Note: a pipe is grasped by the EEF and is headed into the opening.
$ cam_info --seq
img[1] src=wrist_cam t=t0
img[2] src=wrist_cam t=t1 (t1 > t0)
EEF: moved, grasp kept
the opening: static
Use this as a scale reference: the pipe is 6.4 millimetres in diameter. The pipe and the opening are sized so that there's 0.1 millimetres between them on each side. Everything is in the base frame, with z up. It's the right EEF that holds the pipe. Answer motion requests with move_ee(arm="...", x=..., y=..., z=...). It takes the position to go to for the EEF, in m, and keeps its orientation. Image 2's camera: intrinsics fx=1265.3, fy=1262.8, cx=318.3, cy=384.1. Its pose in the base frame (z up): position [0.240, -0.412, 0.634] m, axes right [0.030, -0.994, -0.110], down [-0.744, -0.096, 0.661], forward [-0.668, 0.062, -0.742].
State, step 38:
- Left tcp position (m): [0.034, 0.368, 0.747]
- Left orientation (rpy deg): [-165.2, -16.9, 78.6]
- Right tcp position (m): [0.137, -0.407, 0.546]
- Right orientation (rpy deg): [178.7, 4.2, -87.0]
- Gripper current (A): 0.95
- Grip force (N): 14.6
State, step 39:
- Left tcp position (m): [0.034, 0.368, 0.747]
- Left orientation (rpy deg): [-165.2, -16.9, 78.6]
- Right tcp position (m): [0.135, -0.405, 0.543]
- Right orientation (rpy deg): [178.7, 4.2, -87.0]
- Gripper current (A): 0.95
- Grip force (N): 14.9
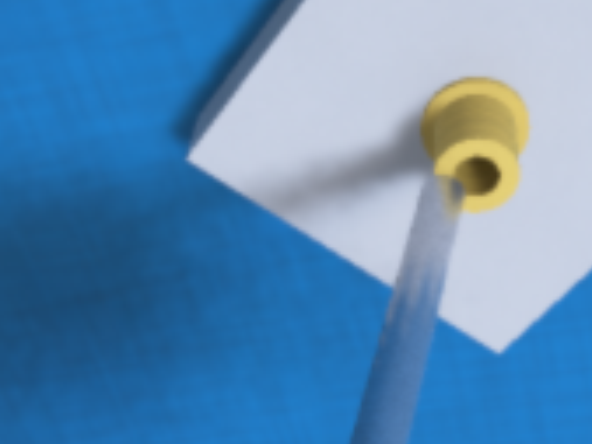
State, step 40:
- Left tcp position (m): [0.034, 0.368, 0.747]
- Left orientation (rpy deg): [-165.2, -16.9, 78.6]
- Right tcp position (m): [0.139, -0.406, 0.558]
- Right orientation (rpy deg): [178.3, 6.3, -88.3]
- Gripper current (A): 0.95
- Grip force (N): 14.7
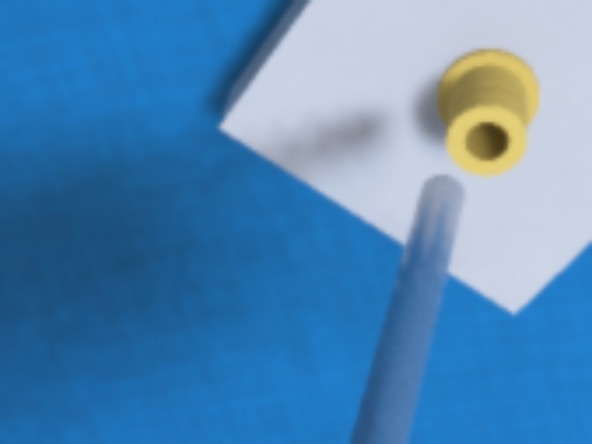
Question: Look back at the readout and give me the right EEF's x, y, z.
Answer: [0.139, -0.406, 0.558]
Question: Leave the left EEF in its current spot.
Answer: move_ee(arm="left", x=0.034, y=0.368, z=0.747)
